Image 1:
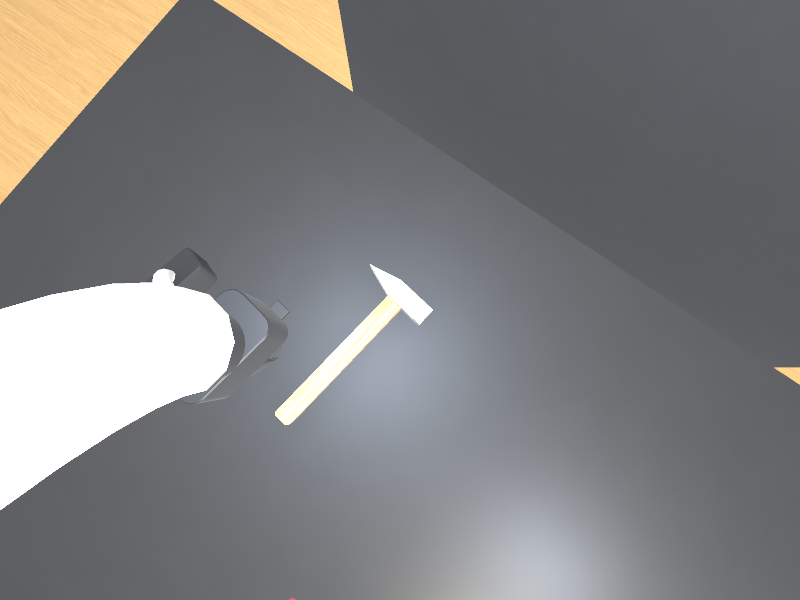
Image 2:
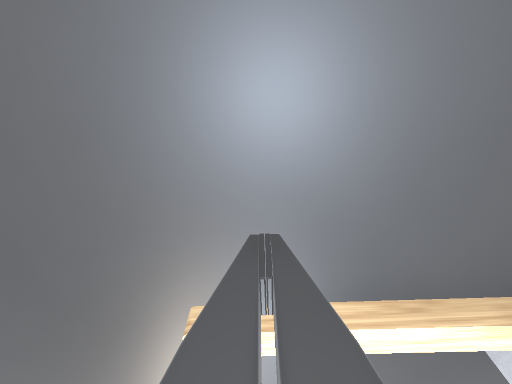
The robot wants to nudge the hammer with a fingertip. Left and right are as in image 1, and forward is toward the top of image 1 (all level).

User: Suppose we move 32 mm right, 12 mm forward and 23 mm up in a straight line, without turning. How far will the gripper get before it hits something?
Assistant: All the way
